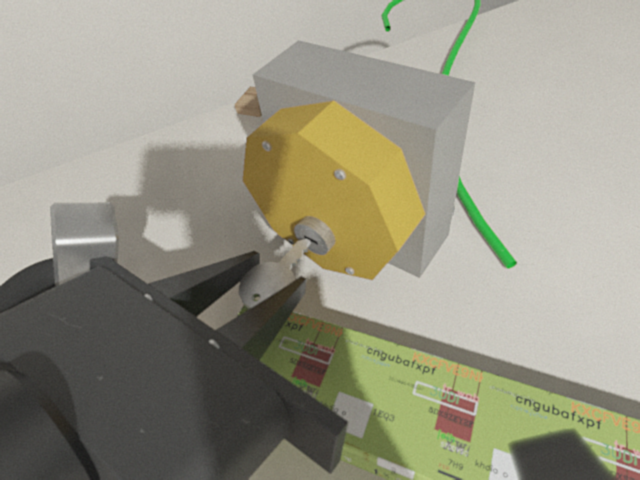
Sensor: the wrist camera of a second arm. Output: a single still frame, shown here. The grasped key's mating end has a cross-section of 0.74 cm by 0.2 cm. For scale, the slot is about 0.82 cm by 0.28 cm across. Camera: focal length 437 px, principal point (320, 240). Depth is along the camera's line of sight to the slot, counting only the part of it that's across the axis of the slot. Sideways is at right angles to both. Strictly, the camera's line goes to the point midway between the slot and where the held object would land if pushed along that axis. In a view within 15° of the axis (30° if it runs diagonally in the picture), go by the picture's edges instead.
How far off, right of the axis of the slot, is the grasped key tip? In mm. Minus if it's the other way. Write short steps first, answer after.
Tip at (308, 241), slot at (310, 239)
Gap along the axis ≈ 2.0 mm
Pushed straight in, it lands at (310, 238)
Its miss has a component of 1.1 px left
Scale that way ≈ 2.1 px/mm
Offset = 1.1 / 2.1 = 0.5 mm
Final answer: -0.5
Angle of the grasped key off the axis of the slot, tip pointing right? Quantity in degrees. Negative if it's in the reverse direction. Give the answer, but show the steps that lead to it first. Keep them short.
Tip at (308, 241)
30 mm back along its center line: (267, 286)
If it were straight, that would be at (267, 286)
The difference has a component of 0.0 px right
At about 2.27 px/mm, that's 0.0 / 2.27 = 0.0 mm
Its tail end leans asin(0.0 / 30) = 0° that way
Final answer: 0
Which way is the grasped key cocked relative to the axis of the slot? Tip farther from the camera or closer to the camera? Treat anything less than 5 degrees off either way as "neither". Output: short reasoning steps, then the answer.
If it were straight, the grasped key would be seen about 63° from end-on
It's seen about 63° from end-on
Its tail end leans 63 - 63 = 0°
Final answer: neither
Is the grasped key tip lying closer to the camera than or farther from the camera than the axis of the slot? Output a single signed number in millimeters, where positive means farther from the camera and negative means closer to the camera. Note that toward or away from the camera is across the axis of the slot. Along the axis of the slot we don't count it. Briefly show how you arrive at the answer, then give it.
Tip at (308, 241), slot at (310, 239)
Gap along the axis ≈ 2.0 mm
Pushed straight in, it lands at (310, 238)
Its miss has a component of 1.1 px closer to the camera
Scale that way ≈ 0.97 px/mm
Offset = 1.1 / 0.97 = 1.1 mm
Final answer: -1.1
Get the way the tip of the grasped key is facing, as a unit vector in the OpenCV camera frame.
[0.58, -0.67, 0.47]
